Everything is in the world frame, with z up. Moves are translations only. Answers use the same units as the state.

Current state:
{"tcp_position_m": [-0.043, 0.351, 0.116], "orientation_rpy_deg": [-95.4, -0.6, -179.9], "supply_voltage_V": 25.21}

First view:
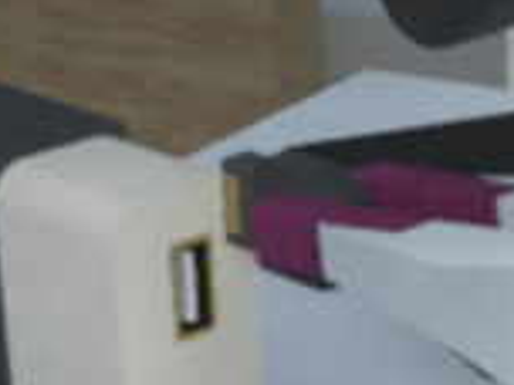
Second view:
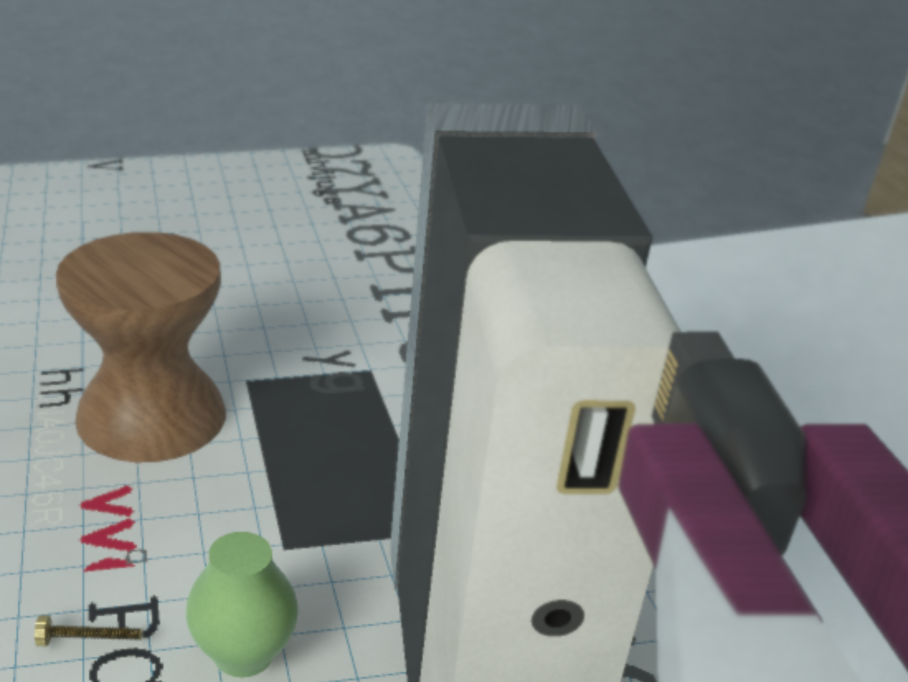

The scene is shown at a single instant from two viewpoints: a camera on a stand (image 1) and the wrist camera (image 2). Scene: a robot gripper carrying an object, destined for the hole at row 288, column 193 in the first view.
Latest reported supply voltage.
25.21 V
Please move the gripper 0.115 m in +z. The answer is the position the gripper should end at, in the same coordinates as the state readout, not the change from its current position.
[-0.043, 0.351, 0.231]
